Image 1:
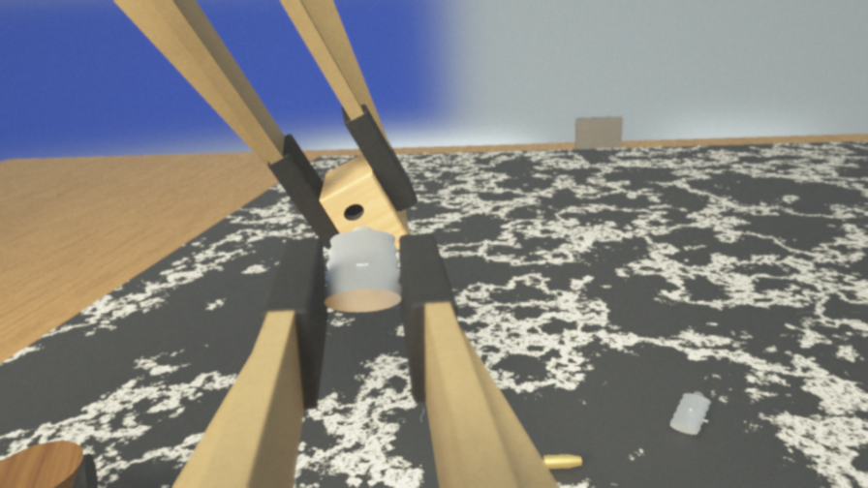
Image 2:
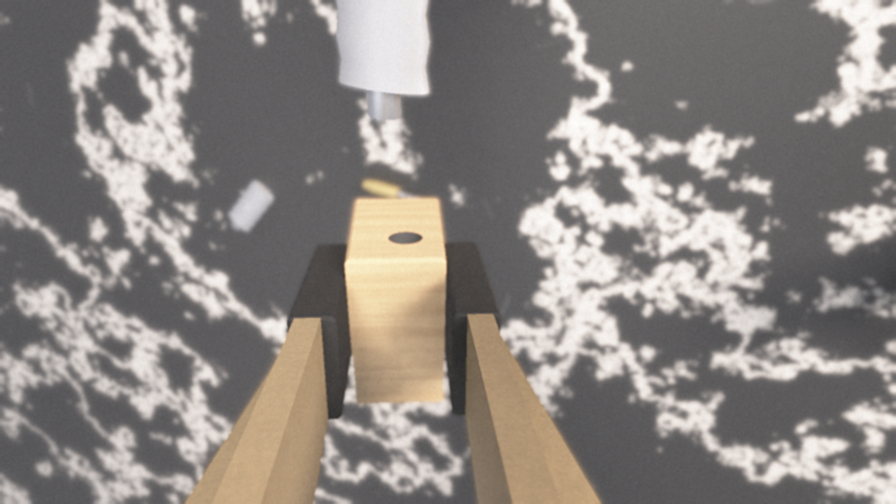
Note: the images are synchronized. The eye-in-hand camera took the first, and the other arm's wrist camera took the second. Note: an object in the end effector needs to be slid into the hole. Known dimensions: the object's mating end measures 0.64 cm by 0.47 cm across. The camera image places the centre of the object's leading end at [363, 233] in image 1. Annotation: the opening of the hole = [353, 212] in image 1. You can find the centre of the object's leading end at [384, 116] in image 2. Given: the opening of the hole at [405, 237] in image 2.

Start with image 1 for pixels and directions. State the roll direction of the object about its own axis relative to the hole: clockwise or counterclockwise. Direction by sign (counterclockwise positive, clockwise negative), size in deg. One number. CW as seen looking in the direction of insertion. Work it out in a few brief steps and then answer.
Across its leading end, its midline runs from [351, 233] to [374, 233]
Matched to the hole, that would run from [353, 238] to [373, 228]
So it's rolled about 27° clockwise
Final answer: -27
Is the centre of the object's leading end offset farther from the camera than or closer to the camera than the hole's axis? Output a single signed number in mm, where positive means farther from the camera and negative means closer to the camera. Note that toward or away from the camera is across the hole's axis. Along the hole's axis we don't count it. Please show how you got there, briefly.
Image 1: leading end at [363, 233], hole at [353, 212]
Image 2: leading end at [384, 116], hole at [405, 237]
Let g be the gap along the axis, d the offset away from image 1's camera, and s the offset to the right in image 1
s ≈ 2.8 mm
In image 1 it looks 5.7 mm out along the axis: 0.3 g + 0.95 d - 0.02 s = 5.7
In image 2 it looks 21.4 mm out along the axis: 0.87 g + 0.41 d + 0.25 s = 21.4
Solving: g = 24.6 mm, d = -1.7 mm
Final answer: -1.7
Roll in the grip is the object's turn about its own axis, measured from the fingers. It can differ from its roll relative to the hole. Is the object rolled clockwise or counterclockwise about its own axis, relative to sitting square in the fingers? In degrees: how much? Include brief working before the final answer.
Across its leading end, its midline runs from [351, 233] to [374, 233]
Square in the fingers, that would run from [351, 233] to [374, 233]
So it's rolled about 0°
Final answer: 0°
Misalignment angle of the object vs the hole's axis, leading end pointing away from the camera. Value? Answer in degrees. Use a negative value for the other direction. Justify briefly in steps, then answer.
If it were straight, the object would be seen about 20° from end-on
It's seen about 20° from end-on
Its tail end leans 20 - 20 = 0°
Final answer: 0
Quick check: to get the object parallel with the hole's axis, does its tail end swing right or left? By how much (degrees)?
0°
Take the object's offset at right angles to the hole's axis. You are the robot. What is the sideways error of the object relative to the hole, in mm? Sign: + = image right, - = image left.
+2.8 mm
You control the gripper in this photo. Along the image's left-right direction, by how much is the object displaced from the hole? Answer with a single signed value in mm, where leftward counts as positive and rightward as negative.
-2.8 mm
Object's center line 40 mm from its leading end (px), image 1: [363, 297]
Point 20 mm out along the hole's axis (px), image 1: [352, 233]
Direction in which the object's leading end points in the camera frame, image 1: [-0.11, -0.36, 0.93]
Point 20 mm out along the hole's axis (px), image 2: [403, 140]
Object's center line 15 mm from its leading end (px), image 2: [381, 26]
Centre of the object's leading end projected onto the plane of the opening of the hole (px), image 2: [388, 238]
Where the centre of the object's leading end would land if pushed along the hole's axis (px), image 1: [363, 207]
